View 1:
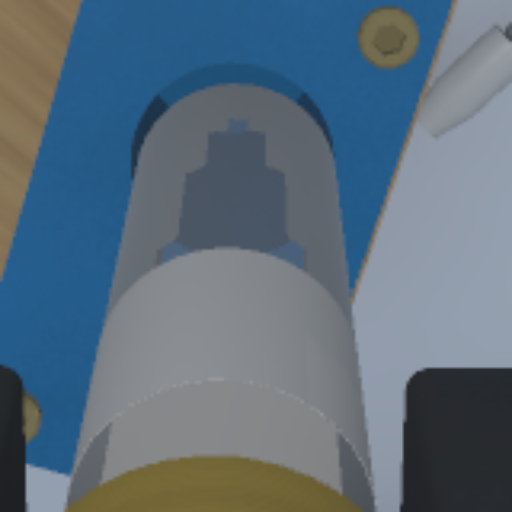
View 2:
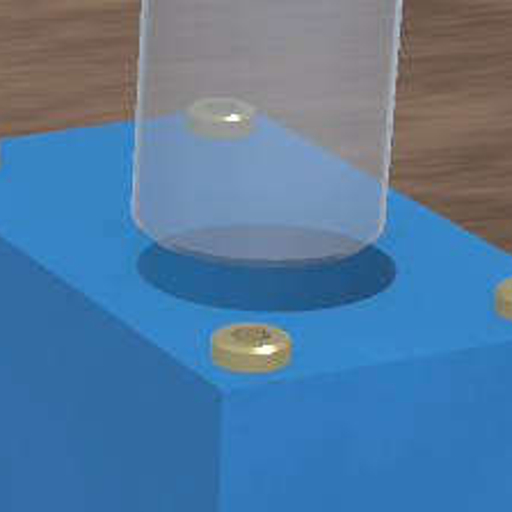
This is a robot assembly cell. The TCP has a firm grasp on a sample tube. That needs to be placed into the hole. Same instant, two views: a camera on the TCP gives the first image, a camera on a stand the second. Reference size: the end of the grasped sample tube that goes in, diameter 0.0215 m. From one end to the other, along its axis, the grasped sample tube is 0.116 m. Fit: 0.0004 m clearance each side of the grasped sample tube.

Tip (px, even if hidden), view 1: (236, 179)
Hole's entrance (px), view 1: (232, 162)
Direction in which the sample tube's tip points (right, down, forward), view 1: [0.01, -0.32, 0.95]
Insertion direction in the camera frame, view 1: [0.00, -0.33, 0.94]
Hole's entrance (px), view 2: (266, 266)
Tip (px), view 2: (256, 228)
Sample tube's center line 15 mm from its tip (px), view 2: (267, 58)
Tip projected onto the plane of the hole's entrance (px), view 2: (255, 265)
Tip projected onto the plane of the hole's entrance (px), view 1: (235, 170)
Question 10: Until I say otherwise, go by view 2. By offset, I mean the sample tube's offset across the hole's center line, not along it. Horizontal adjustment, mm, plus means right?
0.9 mm
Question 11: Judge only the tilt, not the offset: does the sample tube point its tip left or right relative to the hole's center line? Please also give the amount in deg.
Left, 1°
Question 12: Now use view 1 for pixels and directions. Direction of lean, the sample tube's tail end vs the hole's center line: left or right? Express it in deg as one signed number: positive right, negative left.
-1
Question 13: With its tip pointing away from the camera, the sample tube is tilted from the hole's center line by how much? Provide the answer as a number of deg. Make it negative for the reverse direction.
1
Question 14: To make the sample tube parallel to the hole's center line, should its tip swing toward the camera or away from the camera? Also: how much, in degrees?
Toward, 1°
